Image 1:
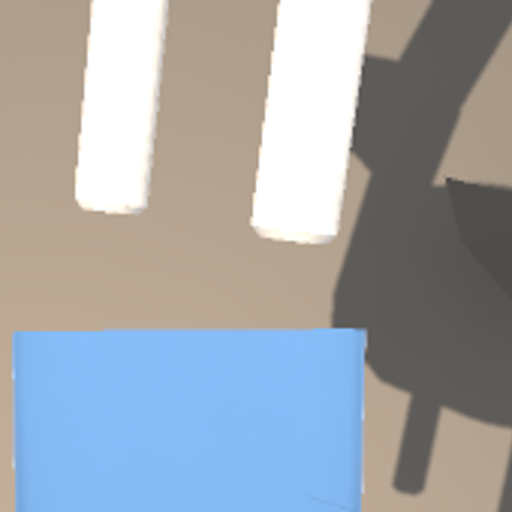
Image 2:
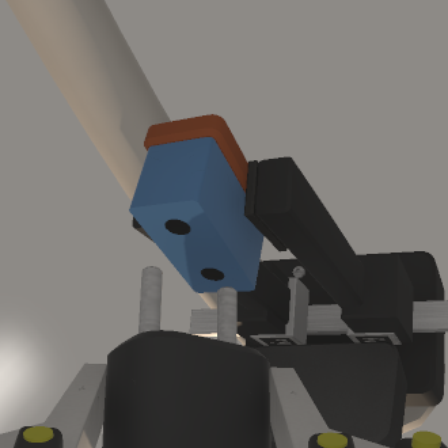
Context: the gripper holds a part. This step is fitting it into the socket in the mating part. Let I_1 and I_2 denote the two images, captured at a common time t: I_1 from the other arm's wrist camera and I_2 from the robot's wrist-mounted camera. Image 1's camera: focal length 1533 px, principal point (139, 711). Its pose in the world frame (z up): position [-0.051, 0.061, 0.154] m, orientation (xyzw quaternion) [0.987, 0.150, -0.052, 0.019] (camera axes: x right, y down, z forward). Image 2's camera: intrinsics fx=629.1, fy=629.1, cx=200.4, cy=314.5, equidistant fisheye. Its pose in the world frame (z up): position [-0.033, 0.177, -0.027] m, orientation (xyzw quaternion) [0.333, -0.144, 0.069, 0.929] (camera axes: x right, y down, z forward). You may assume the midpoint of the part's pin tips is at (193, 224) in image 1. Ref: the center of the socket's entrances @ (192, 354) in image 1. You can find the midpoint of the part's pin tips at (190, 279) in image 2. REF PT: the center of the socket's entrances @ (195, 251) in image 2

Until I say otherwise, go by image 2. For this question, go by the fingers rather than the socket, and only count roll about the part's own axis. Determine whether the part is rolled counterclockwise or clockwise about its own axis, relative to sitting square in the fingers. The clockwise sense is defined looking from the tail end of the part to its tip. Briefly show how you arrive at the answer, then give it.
Across its tip, its midline runs from (143, 267) to (234, 291)
Square in the fingers, that would run from (137, 278) to (244, 281)
So it's rolled about 31° clockwise
Answer: Clockwise
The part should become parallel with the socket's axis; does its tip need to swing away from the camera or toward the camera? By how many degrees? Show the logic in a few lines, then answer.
If it were straight, the part would be seen about 61° from end-on
It's seen about 66° from end-on
Its tail end leans 66 - 61 = 5° away from the camera, so its tip points toward the camera
Answer: Away, 5°
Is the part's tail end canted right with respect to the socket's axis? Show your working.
Tip at (190, 279)
30 mm back along its center line: (187, 416)
If it were straight, that would be at (160, 409)
The difference has a component of 27.9 px right
At about 5.0 px/mm, that's 27.9 / 5.0 = 5.6 mm
Its tail end leans asin(5.6 / 30) = 11° that way, so its tip points left
Answer: Yes
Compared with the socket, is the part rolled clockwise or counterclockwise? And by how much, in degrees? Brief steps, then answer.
Across its tip, its midline runs from (143, 267) to (234, 291)
Matched to the socket, that would run from (166, 258) to (212, 298)
So it's rolled about 33° counterclockwise
Answer: Counterclockwise, 33°
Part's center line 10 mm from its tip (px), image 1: (215, 27)
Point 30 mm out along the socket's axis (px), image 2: (166, 376)
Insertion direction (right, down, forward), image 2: [0.19, -0.88, 0.44]
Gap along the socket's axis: 6.9 mm
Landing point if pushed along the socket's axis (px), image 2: (197, 253)
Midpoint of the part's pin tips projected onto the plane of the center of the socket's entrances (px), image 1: (192, 353)
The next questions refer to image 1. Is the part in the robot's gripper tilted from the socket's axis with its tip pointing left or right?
Left
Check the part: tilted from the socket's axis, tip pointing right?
No
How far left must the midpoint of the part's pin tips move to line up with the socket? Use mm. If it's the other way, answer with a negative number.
0.0
